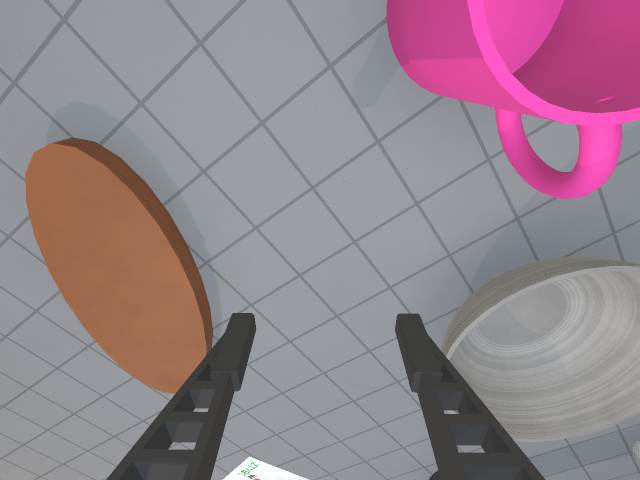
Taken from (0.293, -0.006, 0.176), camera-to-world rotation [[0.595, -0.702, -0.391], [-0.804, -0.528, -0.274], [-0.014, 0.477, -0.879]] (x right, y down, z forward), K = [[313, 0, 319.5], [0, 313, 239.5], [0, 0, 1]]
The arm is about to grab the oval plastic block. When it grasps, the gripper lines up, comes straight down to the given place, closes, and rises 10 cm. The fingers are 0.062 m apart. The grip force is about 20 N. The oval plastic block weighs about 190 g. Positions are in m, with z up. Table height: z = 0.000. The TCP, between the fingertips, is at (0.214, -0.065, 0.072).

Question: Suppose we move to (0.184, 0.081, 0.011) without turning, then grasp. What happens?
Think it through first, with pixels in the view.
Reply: Open fingertips: (9, 147) and (126, 147)
Their height above the table: 0.011 m
Way in: clear.
The fingers overlap it by 0.004 m from their tips.
They only catch its edge, so the first finger pushes it aside.
Answer: A finger catches its edge, and pushes it aside.
